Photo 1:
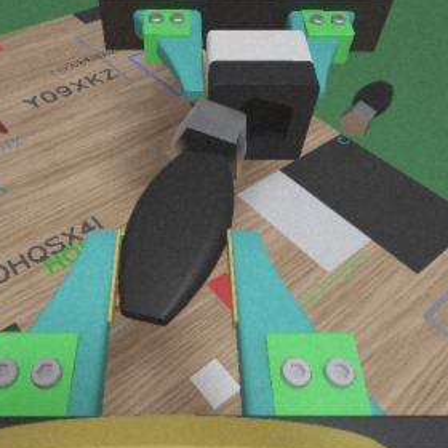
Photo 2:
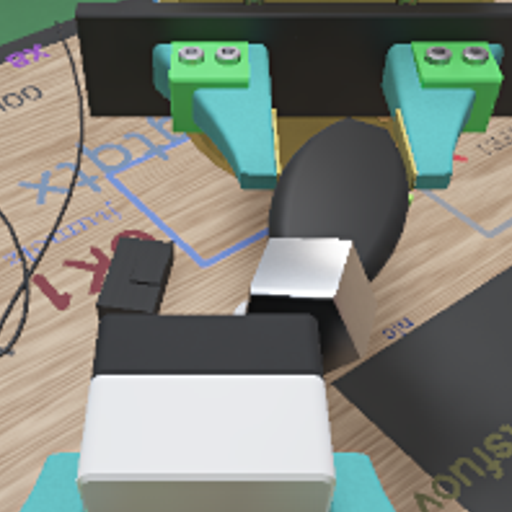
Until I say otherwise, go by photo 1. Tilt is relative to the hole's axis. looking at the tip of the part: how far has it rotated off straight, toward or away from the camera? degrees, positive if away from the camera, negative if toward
+3°
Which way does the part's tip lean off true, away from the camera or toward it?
Away
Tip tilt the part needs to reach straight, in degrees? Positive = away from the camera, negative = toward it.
-3°
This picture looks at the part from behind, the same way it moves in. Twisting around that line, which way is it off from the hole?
Counterclockwise.
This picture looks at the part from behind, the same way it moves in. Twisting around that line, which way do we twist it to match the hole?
Clockwise.
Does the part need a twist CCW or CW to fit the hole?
It needs an 8° twist CW.
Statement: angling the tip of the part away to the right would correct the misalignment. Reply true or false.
false
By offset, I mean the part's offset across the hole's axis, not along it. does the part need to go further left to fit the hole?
no
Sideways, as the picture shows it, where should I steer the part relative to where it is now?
Further right
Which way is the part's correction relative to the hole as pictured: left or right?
Right
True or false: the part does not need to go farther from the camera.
False
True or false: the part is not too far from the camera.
True
